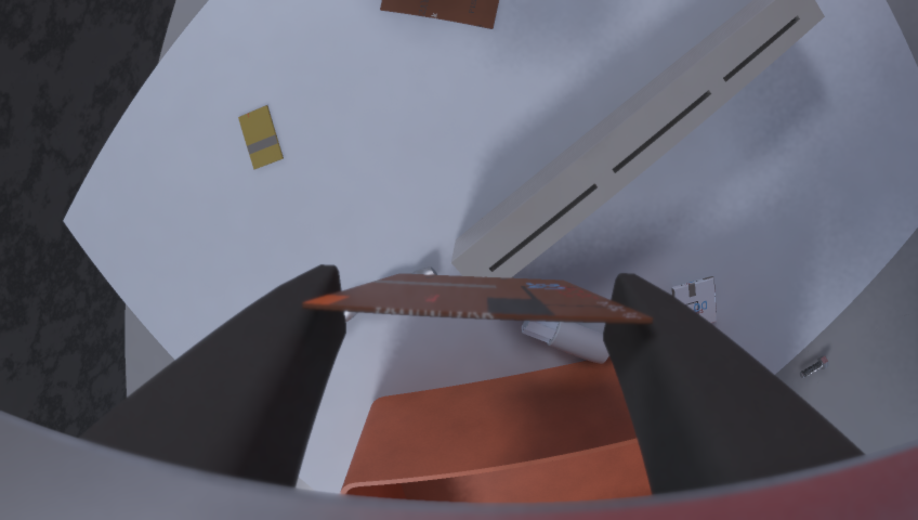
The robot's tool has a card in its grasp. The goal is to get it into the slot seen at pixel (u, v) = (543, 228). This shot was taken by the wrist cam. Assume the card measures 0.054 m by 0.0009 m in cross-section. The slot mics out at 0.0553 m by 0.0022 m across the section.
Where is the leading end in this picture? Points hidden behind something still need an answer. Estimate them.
(481, 278)

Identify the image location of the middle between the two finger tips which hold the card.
(477, 304)

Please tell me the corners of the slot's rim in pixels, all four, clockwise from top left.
(489, 268), (594, 183), (597, 187), (492, 272)

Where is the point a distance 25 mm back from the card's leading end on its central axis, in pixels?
(480, 284)

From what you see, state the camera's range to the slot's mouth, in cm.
19.1 cm

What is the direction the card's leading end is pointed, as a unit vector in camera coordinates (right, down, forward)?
[0.06, -0.03, 1.00]

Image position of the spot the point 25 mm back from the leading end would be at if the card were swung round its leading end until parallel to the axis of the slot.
(481, 307)

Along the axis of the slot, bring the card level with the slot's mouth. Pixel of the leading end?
(480, 247)

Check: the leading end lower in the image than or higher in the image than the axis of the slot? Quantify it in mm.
8.5 mm lower

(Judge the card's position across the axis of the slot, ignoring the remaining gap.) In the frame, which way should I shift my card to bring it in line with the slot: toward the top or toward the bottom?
top

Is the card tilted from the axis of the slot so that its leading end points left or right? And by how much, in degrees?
1° right

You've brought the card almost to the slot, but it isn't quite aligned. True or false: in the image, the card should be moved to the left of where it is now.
False

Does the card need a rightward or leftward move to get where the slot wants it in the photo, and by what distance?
Rightward, 24.9 mm

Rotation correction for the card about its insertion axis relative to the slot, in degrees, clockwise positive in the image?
-42

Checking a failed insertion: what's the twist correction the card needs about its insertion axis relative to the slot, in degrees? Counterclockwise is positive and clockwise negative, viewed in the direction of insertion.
42°

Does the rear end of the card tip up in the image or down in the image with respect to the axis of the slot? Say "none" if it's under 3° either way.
up

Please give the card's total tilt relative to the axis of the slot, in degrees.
15
